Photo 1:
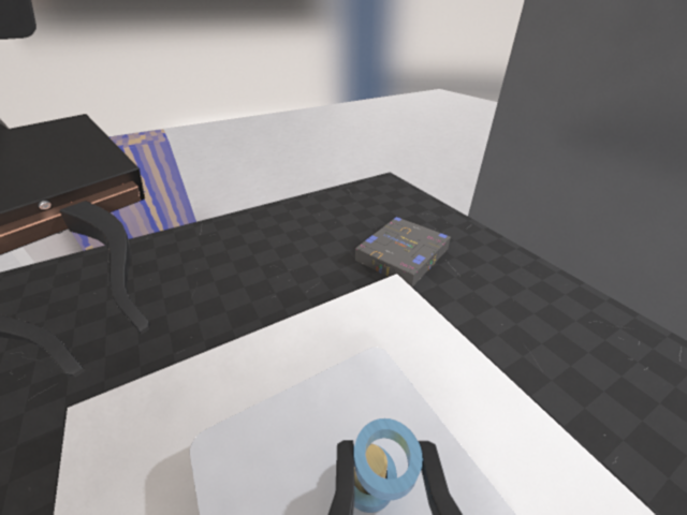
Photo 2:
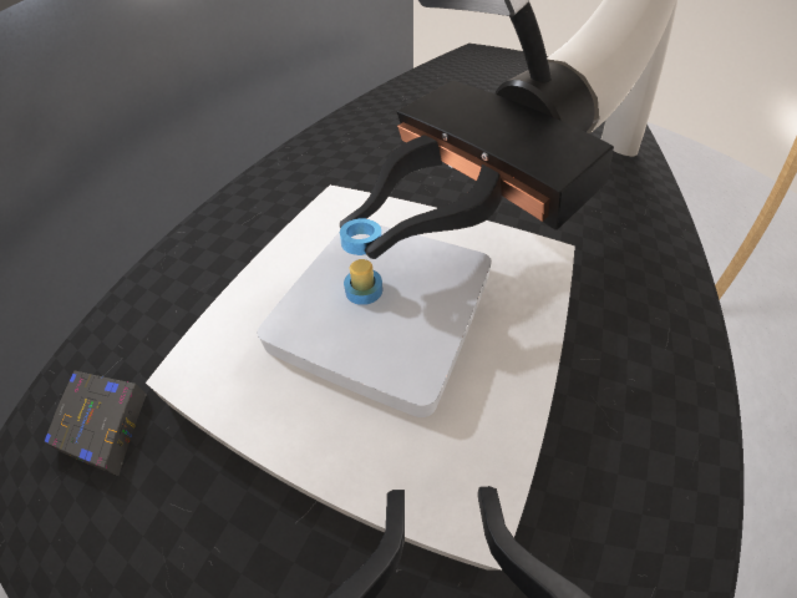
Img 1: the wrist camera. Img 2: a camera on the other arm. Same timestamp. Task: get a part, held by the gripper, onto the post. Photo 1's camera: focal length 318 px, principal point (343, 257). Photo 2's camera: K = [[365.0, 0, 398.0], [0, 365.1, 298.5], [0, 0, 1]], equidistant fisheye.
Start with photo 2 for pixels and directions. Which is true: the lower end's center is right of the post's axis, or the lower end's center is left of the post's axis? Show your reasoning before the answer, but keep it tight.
Lower end at (361, 242), post at (360, 265)
Gap along the axis ≈ 11.7 mm
Pushed straight on, it lands at (363, 258)
Its miss has a component of 3.1 px right
Scale that way ≈ 1.75 px/mm
Offset = 3.1 / 1.75 = 1.8 mm
So: right

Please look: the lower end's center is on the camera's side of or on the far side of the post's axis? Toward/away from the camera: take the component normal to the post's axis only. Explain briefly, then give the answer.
Photo 2: lower end at (361, 242), post at (360, 265)
Photo 1: lower end at (386, 461), post at (370, 460)
Let g be the gap along the axis, d the offset away from photo 2's camera, and s the offset to the right in photo 2
s ≈ 1.7 mm
In photo 2 it looks 12.8 mm out along the axis: 0.74 g + 0.68 d = 12.8
In photo 1 it looks 5.5 mm across the axis (right is positive): 0.95 d - 0.3 s = 5.5
Solving: g = 11.5 mm, d = 6.3 mm
So: far side
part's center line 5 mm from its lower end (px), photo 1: (387, 456)
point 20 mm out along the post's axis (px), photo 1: (372, 437)
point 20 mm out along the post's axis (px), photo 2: (357, 238)
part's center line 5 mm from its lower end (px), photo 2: (360, 235)
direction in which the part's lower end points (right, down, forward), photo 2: [-0.01, 0.68, 0.73]
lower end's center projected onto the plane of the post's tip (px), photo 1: (383, 473)

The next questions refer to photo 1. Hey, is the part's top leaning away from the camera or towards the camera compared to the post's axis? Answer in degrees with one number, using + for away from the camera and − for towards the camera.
-2

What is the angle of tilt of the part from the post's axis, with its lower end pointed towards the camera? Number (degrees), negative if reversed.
-2
